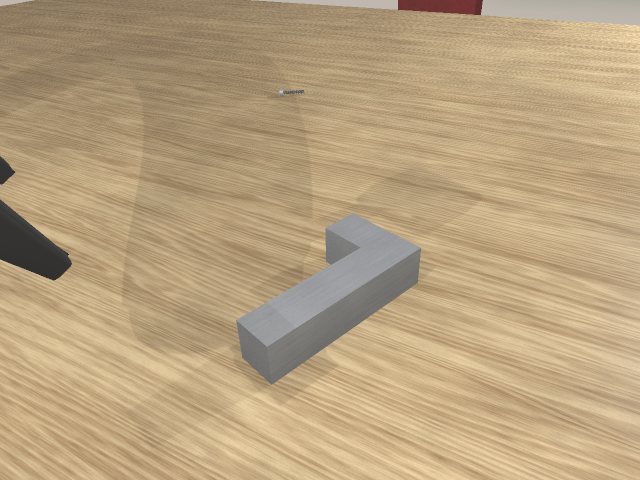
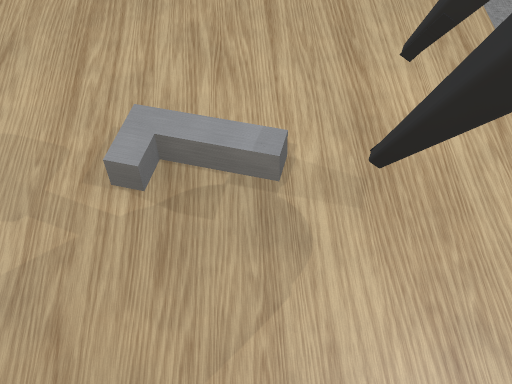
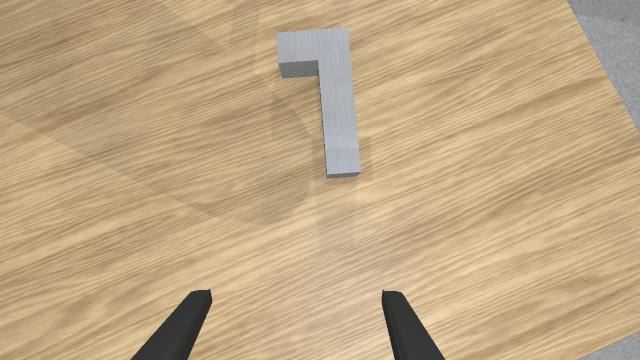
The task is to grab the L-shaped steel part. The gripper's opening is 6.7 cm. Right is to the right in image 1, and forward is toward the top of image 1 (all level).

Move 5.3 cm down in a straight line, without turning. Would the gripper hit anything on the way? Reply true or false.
false
